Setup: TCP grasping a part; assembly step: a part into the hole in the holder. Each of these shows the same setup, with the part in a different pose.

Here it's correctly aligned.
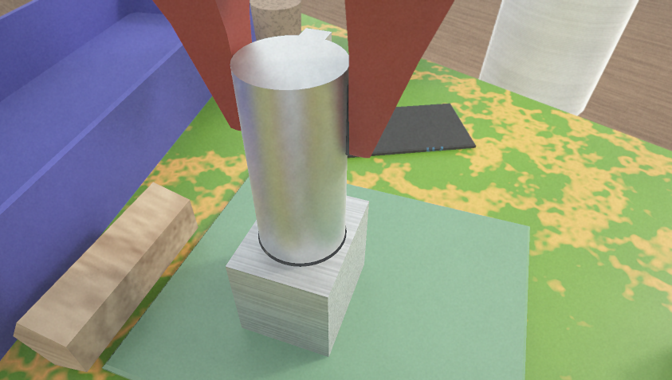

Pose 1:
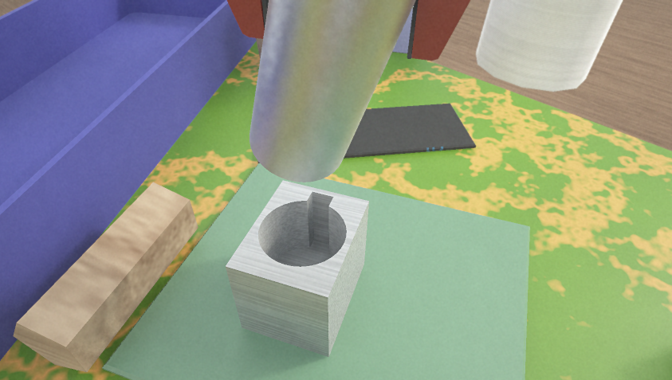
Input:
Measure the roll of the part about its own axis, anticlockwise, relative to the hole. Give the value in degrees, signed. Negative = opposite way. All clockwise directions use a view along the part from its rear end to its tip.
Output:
+31

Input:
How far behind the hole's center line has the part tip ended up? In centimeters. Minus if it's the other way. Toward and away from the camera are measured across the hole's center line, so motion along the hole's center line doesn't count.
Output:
+0.55

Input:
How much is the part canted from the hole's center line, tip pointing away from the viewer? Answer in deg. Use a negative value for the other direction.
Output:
+17
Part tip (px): (298, 141)
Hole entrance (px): (302, 231)

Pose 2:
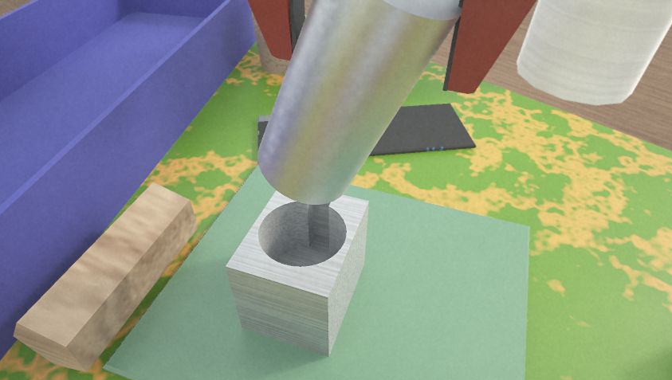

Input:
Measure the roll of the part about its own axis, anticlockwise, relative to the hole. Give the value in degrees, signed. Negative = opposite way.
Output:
-10

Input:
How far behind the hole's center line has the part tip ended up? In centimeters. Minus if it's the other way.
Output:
+0.12

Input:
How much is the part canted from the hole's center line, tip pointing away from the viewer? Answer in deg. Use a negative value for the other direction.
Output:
+11
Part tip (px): (305, 164)
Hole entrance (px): (302, 231)
